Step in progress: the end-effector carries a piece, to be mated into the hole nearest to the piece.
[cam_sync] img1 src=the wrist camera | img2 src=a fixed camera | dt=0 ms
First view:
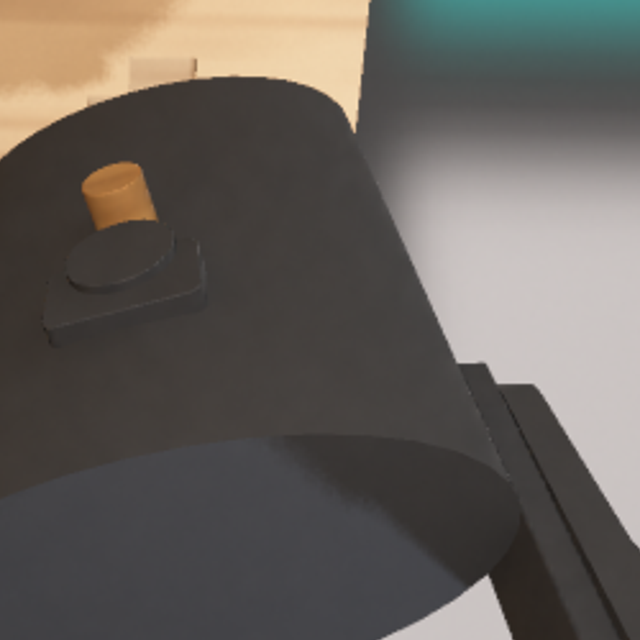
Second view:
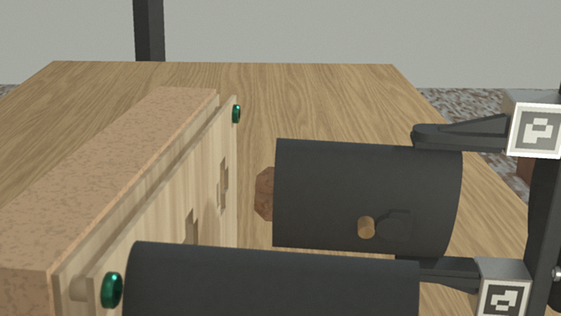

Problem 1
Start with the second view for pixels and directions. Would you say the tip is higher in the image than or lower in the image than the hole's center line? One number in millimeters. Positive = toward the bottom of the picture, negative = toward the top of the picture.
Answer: +1.5

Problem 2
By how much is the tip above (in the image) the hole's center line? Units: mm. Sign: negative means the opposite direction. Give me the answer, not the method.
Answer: -1.5

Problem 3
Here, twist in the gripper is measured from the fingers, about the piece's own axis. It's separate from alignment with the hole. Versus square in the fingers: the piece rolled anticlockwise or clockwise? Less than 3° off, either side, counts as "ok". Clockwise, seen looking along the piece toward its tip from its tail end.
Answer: anticlockwise

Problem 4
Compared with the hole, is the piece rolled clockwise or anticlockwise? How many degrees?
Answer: 19° anticlockwise

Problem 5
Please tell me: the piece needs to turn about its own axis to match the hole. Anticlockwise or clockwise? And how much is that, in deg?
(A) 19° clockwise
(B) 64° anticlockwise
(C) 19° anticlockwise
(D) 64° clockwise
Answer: A

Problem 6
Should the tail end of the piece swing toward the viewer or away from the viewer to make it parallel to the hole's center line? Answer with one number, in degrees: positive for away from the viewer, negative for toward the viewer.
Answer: -5

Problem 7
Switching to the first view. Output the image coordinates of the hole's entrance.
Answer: (160, 128)

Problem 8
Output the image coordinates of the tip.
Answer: (157, 150)

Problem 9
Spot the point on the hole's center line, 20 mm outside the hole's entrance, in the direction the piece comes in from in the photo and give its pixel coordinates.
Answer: (169, 189)

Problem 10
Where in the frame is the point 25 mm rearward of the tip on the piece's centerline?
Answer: (161, 260)

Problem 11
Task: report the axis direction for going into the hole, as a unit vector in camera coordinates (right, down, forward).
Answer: [-0.03, -0.34, 0.94]

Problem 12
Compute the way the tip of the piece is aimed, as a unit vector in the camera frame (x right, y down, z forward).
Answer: [0.00, -0.41, 0.91]

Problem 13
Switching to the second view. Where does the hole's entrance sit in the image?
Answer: (222, 186)

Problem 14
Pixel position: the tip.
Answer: (255, 193)

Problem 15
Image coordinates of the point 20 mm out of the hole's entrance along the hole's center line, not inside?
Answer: (281, 190)

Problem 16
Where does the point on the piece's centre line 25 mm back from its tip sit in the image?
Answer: (330, 198)

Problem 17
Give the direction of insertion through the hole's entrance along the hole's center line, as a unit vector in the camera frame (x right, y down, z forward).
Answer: [-0.99, -0.06, 0.11]

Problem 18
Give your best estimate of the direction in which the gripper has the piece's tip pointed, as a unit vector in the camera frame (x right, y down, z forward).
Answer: [-1.00, -0.06, 0.03]

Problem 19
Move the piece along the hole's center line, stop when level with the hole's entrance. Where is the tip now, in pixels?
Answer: (221, 191)

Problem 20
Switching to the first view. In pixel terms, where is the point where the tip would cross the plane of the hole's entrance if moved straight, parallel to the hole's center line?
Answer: (152, 117)
